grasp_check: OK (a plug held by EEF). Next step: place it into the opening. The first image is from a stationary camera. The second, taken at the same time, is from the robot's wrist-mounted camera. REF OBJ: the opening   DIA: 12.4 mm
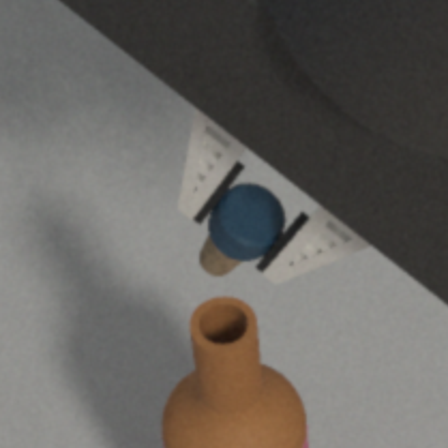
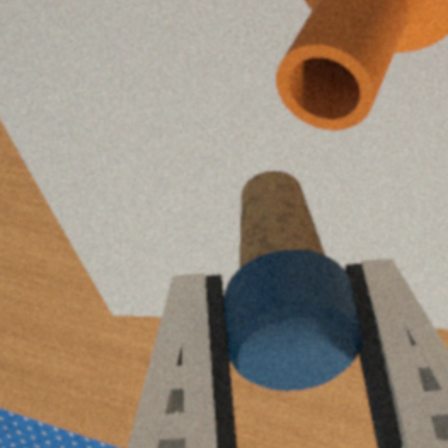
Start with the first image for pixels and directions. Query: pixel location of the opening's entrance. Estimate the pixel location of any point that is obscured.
(223, 324)
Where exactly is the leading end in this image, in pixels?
(216, 259)
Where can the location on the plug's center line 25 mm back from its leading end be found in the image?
(248, 220)
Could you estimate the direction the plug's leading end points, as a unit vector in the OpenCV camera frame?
[-0.40, 0.29, 0.87]
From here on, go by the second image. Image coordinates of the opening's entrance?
(324, 88)
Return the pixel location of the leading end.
(271, 194)
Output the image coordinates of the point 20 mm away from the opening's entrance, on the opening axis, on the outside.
(288, 160)
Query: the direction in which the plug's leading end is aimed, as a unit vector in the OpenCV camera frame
[-0.07, -0.77, 0.63]
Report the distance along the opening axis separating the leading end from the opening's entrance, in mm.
27.9 mm
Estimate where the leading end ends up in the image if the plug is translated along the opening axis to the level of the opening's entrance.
(324, 89)
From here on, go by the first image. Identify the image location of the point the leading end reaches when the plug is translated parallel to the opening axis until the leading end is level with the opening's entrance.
(223, 324)
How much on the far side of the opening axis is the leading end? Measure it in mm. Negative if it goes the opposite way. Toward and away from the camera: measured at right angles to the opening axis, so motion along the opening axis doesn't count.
-0.1
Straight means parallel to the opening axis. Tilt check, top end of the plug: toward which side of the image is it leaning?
Right
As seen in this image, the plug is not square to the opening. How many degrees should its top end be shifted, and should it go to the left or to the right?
19 degrees, to the left
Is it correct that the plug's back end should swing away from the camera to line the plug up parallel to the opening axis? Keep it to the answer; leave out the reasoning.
yes
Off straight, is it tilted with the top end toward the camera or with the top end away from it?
Top toward
